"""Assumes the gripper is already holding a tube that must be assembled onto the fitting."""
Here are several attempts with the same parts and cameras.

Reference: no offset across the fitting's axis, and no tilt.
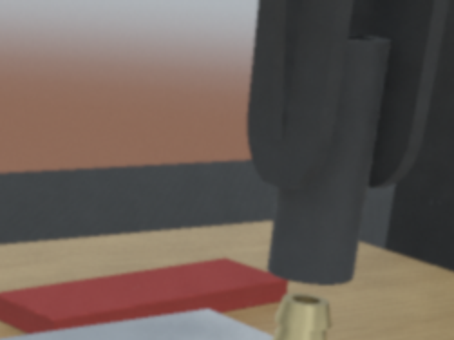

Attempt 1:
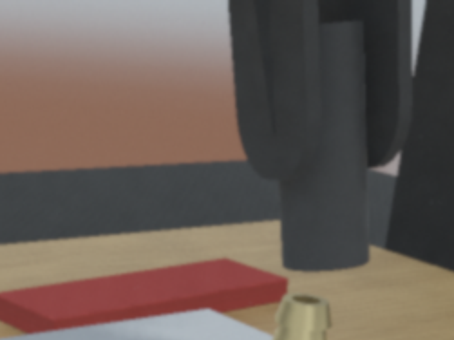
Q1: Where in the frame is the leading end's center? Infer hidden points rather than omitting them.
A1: (325, 264)
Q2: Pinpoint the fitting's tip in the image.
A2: (306, 299)

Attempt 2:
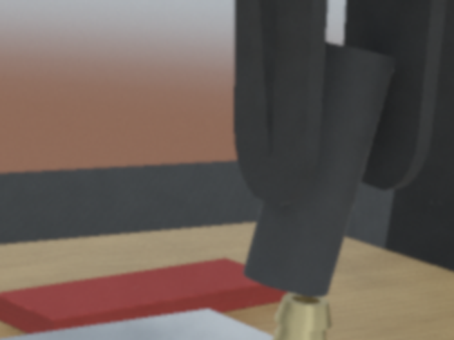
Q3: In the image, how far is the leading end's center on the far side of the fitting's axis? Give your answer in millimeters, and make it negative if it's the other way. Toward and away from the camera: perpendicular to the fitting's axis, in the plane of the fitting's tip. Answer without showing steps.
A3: -5.6
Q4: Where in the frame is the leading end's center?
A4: (284, 284)
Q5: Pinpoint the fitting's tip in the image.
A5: (306, 299)

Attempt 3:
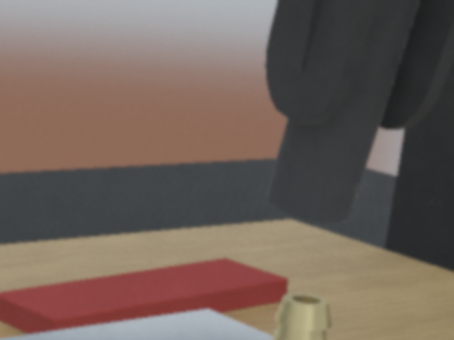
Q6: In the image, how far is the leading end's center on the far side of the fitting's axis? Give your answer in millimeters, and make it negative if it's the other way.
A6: 3.5
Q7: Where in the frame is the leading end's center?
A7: (307, 206)
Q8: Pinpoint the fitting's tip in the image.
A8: (306, 299)
